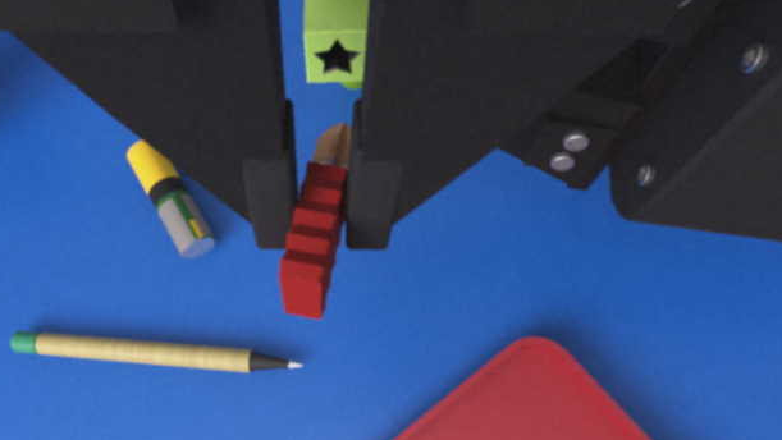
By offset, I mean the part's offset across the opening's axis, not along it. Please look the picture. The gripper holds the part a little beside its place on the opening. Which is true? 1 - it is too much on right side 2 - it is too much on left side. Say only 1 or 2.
1

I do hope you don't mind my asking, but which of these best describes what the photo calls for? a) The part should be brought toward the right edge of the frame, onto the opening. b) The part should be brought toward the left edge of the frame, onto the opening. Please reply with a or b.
b

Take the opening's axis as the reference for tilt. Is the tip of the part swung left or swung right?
It's swung right.

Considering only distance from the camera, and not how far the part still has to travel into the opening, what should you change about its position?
Move it farther from the camera

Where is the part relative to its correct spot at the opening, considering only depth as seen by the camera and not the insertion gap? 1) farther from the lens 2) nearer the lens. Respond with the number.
2

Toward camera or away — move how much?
0.8 mm away from the camera.
